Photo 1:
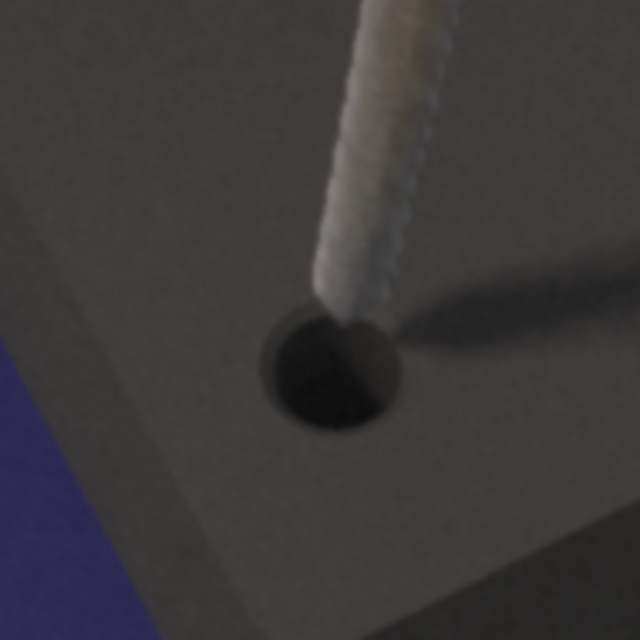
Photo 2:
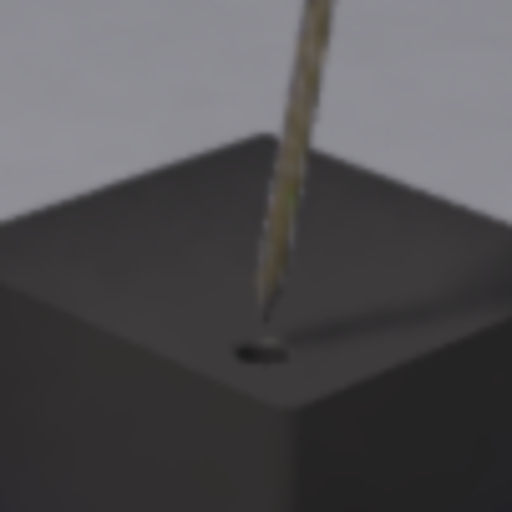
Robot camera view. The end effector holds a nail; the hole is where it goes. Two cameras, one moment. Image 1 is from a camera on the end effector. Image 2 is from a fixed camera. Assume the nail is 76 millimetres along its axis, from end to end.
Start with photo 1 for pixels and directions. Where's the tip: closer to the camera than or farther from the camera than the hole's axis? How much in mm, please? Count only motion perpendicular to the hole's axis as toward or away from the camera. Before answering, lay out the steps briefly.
Photo 1: tip at (344, 321), hole at (337, 365)
Photo 2: tip at (264, 320), hole at (262, 350)
Let g be the gap along the axis, d the offset away from photo 1's camera, and s the offset to the right in photo 1
s ≈ 0.3 mm
In photo 1 it looks 1.9 mm out along the axis: 0.45 g + 0.89 d = 1.9
In photo 2 it looks 3.2 mm out along the axis: 0.91 g + 0.39 d + 0.14 s = 3.2
Solving: g = 3.3 mm, d = 0.5 mm
Final answer: farther, 0.5 mm
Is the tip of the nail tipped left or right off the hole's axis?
left
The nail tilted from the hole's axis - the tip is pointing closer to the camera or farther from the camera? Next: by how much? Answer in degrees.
farther, 7 degrees
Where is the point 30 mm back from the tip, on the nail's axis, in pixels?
(406, 25)
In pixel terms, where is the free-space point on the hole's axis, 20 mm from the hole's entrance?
(332, 138)
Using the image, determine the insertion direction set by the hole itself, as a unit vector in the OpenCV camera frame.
[-0.01, 0.53, 0.85]
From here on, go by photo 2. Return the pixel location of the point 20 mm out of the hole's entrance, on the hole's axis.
(269, 174)
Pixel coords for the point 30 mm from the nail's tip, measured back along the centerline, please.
(308, 65)
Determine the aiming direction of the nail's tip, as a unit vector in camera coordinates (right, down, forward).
[-0.14, 0.92, 0.37]
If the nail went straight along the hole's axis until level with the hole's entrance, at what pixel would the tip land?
(263, 348)
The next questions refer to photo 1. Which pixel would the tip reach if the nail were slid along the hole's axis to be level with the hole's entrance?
(344, 354)
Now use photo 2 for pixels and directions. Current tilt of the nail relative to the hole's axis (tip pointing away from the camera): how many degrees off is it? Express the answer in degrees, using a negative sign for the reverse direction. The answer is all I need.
+5
